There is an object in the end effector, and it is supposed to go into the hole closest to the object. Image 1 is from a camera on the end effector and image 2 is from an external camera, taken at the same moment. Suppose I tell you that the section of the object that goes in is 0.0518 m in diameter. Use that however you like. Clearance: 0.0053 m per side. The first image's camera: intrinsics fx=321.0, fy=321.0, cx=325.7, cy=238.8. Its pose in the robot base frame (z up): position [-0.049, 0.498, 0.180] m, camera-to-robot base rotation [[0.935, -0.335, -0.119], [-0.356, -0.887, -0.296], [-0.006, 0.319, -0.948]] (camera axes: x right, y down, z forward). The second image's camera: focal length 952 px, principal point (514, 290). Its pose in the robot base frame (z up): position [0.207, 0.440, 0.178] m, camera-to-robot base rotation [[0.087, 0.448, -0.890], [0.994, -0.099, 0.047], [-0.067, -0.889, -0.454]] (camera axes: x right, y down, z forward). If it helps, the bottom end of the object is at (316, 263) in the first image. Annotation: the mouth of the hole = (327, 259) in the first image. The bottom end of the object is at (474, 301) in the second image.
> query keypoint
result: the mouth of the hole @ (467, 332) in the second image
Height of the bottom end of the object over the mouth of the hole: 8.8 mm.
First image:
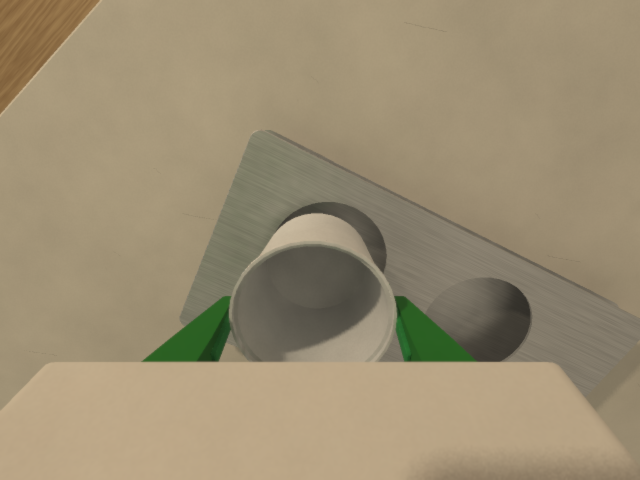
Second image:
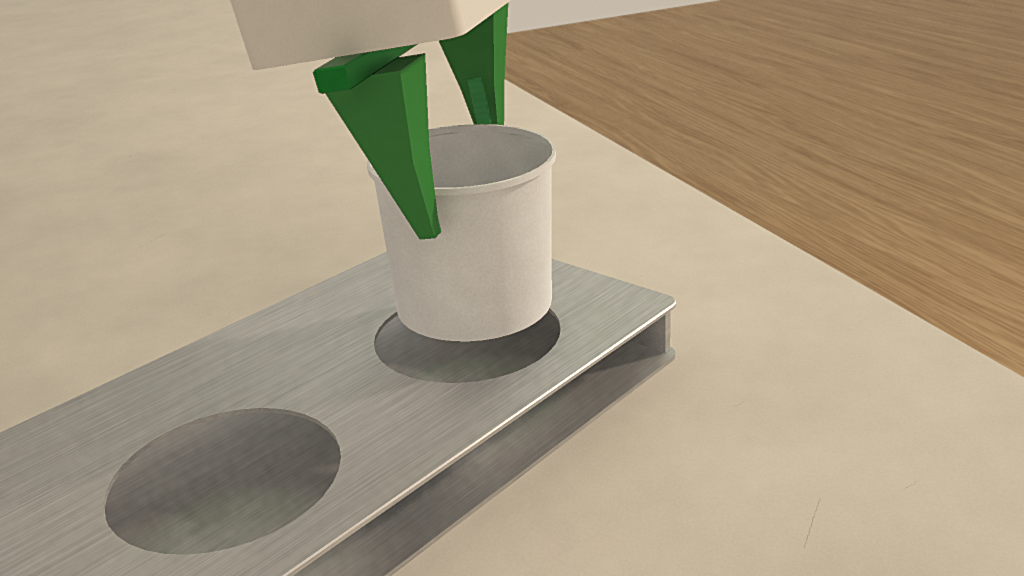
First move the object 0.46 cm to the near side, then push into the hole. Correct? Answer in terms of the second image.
Yes. It's already straight, so go ahead.
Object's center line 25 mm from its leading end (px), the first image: (315, 285)
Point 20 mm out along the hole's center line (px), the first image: (327, 275)
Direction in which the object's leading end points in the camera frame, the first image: [0.00, -0.31, 0.95]
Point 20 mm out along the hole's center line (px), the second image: (461, 278)
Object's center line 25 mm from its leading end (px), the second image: (468, 233)
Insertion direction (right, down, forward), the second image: [0.07, 0.89, 0.45]
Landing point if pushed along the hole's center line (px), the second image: (476, 324)
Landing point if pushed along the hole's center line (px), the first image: (317, 257)

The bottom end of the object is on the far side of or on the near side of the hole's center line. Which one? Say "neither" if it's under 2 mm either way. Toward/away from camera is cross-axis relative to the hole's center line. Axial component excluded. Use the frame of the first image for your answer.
neither

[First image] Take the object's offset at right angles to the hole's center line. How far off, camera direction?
1.3 mm too close to the camera.
